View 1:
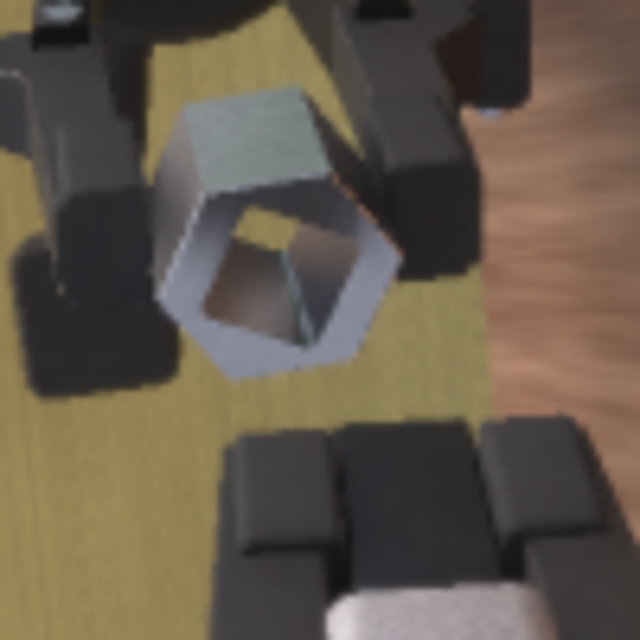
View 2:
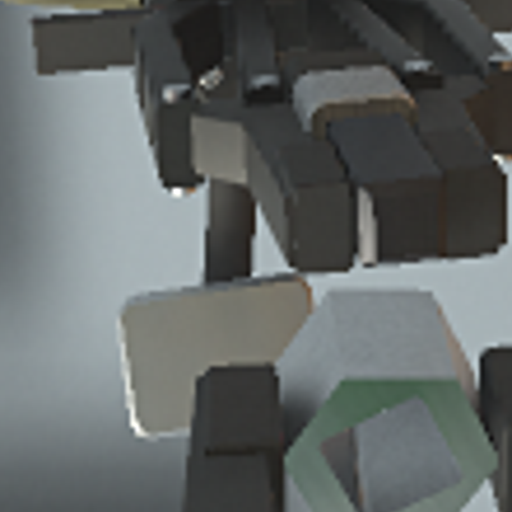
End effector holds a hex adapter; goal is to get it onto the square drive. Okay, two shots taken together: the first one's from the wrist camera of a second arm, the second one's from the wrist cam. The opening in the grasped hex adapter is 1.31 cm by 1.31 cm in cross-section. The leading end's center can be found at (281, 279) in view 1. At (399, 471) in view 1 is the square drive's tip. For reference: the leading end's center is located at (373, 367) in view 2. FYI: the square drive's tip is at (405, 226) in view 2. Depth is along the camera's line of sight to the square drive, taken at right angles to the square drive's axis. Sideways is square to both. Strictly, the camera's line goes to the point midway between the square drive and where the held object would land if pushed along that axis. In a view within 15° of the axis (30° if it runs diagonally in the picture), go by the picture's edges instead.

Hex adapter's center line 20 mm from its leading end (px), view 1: (256, 193)
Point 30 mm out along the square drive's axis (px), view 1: (372, 326)
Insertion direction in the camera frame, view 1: [-0.06, 0.36, -0.93]
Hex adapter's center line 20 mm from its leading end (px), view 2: (390, 452)
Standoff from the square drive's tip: 25.4 mm
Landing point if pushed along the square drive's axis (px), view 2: (341, 287)
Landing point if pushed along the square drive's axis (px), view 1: (293, 399)

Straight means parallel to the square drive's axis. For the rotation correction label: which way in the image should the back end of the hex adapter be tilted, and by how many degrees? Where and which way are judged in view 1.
Right, 4.5°

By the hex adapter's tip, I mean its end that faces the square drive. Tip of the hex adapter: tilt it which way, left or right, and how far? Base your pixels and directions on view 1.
4.5° to the left

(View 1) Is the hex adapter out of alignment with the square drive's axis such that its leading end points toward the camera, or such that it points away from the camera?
Away

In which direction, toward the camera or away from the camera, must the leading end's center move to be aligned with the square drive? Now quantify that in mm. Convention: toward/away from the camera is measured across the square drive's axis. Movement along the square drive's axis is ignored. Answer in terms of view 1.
Away, 9.2 mm

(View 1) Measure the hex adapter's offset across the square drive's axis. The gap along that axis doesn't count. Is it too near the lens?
Yes

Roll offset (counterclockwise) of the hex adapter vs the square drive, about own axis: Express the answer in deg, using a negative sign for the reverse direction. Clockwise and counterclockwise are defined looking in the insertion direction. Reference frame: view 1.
+24.7

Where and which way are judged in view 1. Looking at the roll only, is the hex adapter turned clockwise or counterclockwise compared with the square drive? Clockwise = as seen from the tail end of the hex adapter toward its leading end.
Counterclockwise

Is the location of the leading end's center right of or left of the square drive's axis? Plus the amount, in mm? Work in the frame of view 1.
Left, 8.6 mm

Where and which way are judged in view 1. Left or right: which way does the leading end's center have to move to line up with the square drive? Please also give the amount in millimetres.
Right, 8.6 mm
